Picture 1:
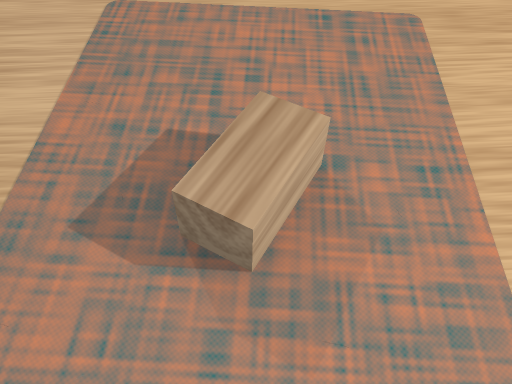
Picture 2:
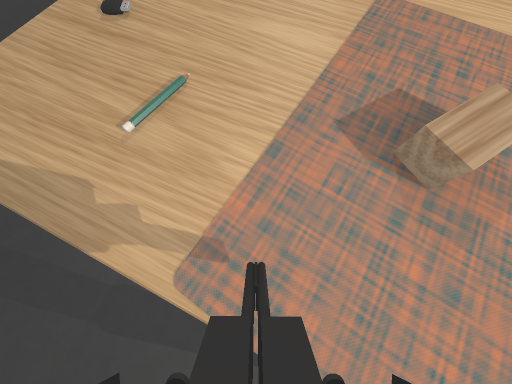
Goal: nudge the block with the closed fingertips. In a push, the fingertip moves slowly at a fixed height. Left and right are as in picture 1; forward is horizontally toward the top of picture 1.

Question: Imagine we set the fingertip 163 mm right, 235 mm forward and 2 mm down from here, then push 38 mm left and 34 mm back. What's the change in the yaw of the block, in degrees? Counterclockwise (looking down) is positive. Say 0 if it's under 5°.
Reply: 0
